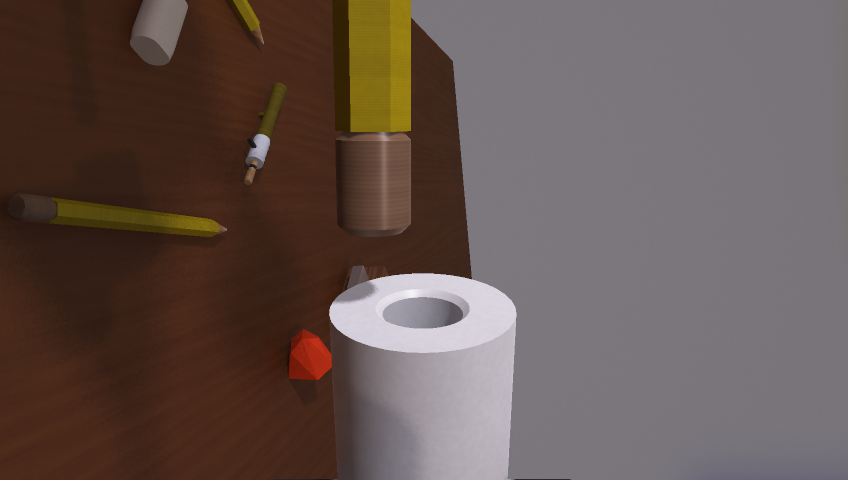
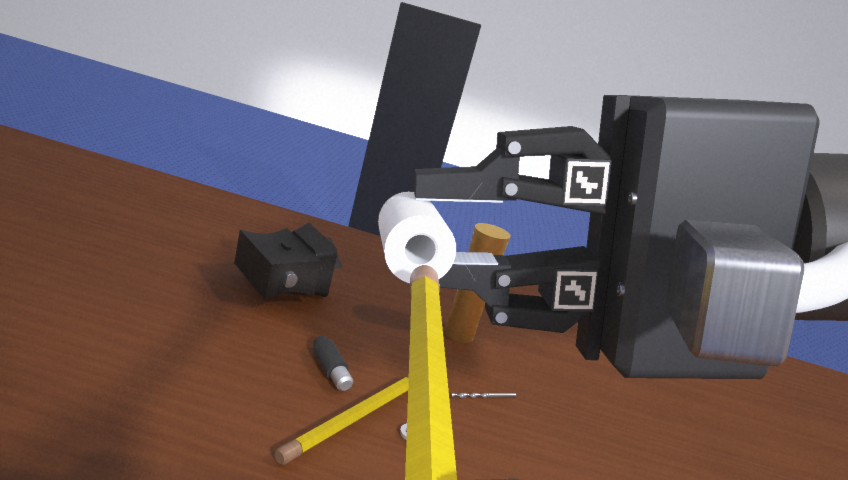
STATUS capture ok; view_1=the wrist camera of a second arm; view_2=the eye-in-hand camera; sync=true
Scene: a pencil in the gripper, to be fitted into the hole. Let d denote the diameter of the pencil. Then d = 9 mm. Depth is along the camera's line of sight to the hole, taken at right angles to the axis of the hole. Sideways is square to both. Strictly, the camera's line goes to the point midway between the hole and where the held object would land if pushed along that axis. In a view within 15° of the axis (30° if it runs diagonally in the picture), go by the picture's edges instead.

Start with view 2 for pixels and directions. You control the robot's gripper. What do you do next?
Tilt the pencil's tail end 6° right and 3° to the far side, pivoting on its leading end. Move the pencil 2.1 mm right and 5.6 mm to the near side. Then guide it straight in.
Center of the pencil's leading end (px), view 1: (374, 231)
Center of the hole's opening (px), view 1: (422, 307)
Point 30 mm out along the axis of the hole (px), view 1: (423, 64)
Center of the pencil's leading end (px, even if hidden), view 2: (424, 277)
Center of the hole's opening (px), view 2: (420, 250)
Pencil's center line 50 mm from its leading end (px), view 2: (426, 343)
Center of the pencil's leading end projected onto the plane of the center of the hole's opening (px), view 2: (420, 267)
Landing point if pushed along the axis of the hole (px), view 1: (376, 308)
